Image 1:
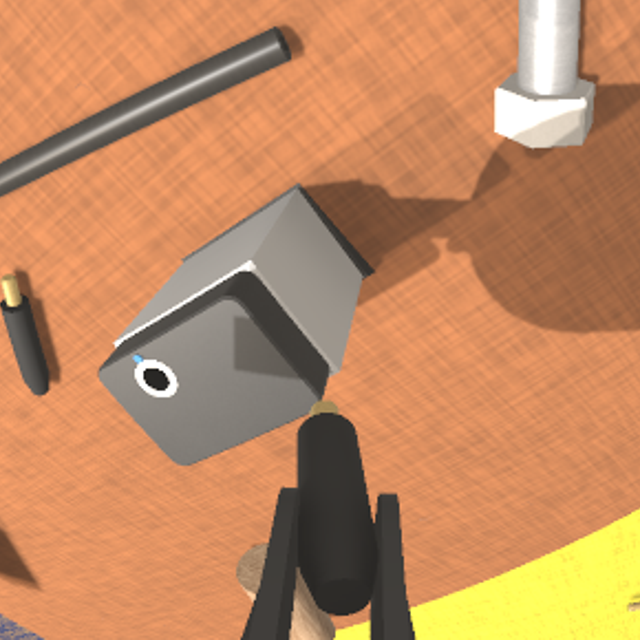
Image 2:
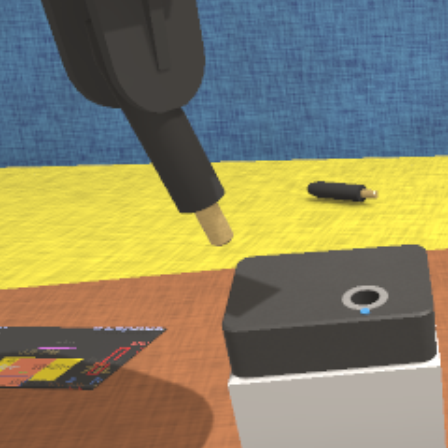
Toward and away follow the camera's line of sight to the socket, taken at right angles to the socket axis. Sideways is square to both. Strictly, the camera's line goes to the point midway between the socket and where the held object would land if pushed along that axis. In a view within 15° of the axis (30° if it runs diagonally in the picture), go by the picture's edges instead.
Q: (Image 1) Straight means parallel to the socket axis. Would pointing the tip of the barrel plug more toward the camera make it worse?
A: No
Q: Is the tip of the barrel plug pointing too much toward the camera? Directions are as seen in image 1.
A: No
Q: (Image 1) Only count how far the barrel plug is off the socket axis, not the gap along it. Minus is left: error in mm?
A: 34 mm
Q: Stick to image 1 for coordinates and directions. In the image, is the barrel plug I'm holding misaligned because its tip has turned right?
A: No
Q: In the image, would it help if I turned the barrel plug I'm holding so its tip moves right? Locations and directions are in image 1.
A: Yes
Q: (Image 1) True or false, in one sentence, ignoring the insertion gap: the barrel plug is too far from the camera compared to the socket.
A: False, it is not too far from the camera.
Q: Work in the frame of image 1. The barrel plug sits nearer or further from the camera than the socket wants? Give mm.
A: Nearer, 17 mm.
